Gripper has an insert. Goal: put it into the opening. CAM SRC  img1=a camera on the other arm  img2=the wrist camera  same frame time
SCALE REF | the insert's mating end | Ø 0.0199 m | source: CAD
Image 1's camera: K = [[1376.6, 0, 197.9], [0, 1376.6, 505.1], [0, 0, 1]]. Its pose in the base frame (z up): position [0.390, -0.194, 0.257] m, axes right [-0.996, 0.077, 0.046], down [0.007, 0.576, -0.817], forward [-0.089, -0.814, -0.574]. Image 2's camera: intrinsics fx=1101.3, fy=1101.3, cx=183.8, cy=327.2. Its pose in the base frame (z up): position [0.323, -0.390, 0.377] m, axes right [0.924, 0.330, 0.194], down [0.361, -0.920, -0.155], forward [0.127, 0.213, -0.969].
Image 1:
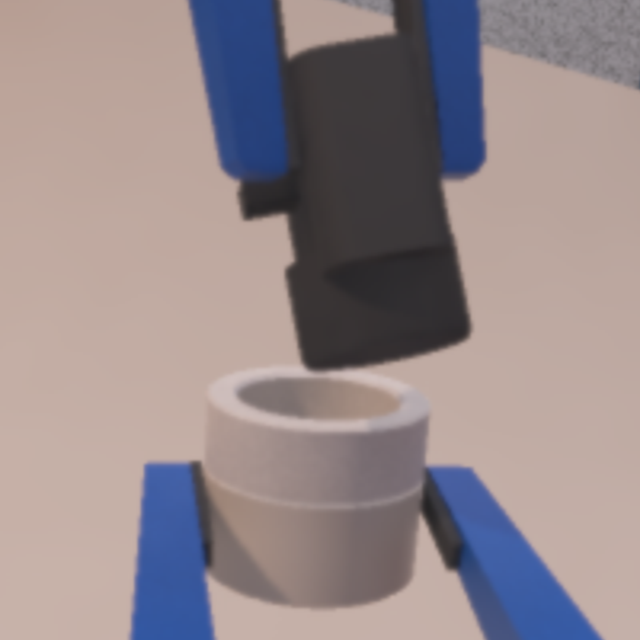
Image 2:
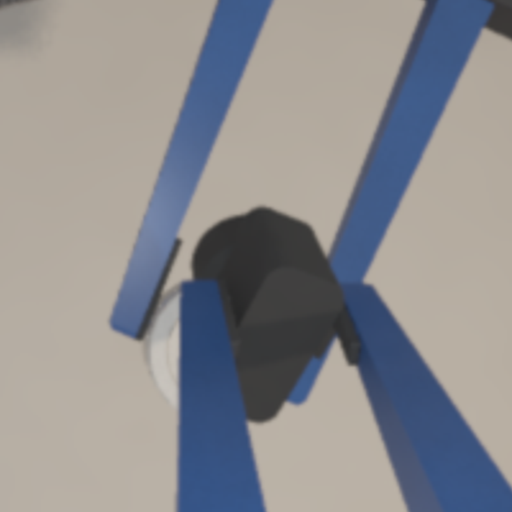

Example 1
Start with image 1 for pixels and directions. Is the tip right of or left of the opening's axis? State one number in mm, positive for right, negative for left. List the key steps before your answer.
Tip at [387, 353], opening at [318, 395]
Gap along the axis ≈ 10.3 mm
Pushed straight in, it lands at [380, 438]
Its miss has a component of 64.7 px right
Scale that way ≈ 8.15 px/mm
Offset = 64.7 / 8.15 = 7.9 mm
So: +7.9

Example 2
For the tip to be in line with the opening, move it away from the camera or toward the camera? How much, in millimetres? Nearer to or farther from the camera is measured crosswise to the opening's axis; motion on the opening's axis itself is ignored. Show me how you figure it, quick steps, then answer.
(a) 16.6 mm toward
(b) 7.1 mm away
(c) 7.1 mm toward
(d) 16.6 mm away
Tip at [387, 353], opening at [318, 395]
Gap along the axis ≈ 10.3 mm
Pushed straight in, it lands at [380, 438]
Its miss has a component of 39.1 px toward the camera
Scale that way ≈ 2.35 px/mm
Offset = 39.1 / 2.35 = 16.6 mm
So: d

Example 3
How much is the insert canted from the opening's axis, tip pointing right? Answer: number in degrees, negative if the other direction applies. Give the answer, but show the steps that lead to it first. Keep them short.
Tip at [387, 353]
30 mm back along its center line: [339, 100]
If it were straight, that would be at [411, 81]
The difference has a component of 70.4 px left
At about 9.03 px/mm, that's 70.4 / 9.03 = 7.8 mm
Its tail end leans asin(7.8 / 30) = 15° that way, so its tip points right
So: +15

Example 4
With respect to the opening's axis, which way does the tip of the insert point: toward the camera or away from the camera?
toward
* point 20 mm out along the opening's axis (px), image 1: [329, 240]
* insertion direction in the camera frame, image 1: [-0.04, 0.93, 0.36]
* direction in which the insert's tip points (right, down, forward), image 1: [0.18, 0.98, -0.04]
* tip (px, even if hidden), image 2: [243, 260]
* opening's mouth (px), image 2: [221, 352]
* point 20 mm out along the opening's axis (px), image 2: [236, 363]
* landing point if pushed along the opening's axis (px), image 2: [235, 259]
